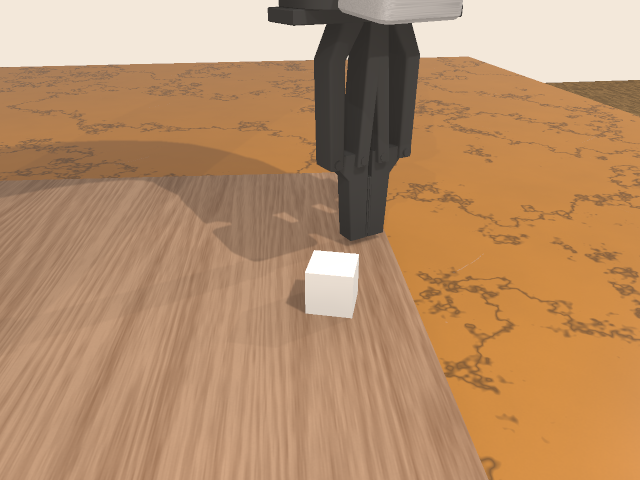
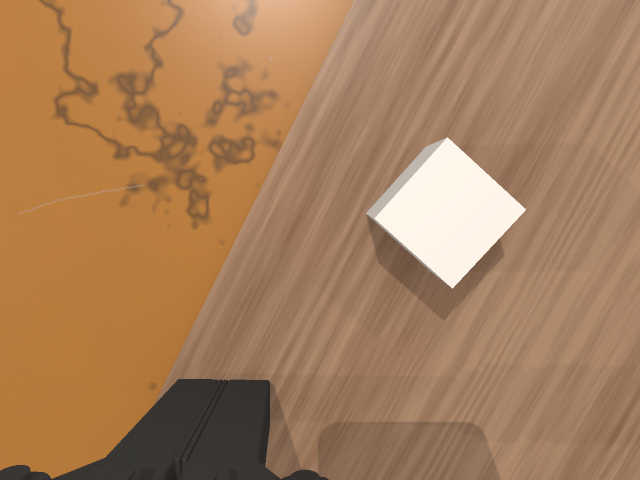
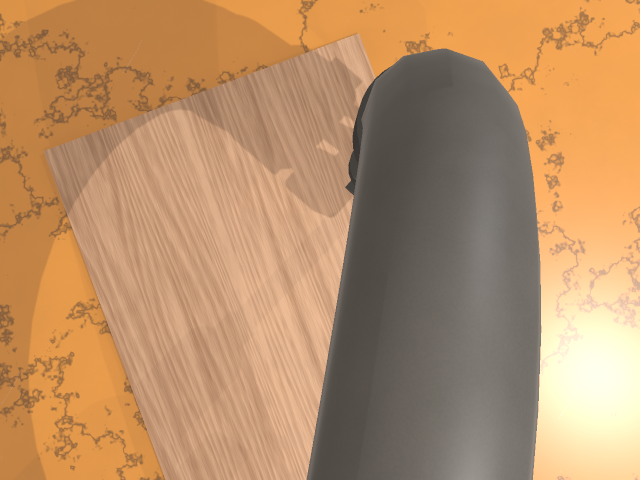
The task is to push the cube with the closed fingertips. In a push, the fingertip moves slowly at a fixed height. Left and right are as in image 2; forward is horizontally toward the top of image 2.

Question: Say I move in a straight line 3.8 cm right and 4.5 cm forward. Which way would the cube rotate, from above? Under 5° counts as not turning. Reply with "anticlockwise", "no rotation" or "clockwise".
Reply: clockwise
